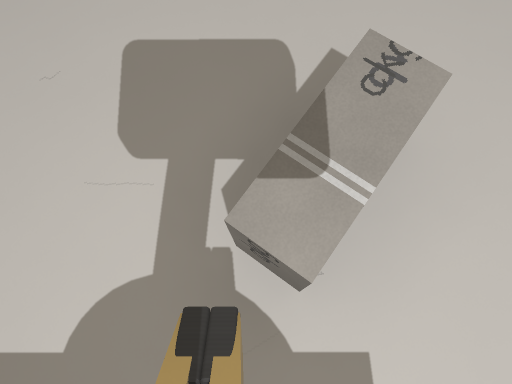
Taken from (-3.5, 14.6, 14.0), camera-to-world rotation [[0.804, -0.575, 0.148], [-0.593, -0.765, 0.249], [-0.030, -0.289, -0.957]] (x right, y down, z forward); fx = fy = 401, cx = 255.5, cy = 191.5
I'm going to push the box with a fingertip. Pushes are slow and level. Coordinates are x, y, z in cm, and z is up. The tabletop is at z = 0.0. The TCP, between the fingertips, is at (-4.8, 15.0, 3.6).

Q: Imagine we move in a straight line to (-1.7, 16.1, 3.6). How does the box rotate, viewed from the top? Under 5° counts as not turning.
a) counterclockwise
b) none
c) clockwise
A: b

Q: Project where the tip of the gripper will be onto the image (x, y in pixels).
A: (287, 221)

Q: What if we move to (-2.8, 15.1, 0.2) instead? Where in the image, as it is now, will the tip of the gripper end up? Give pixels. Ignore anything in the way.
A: (273, 287)
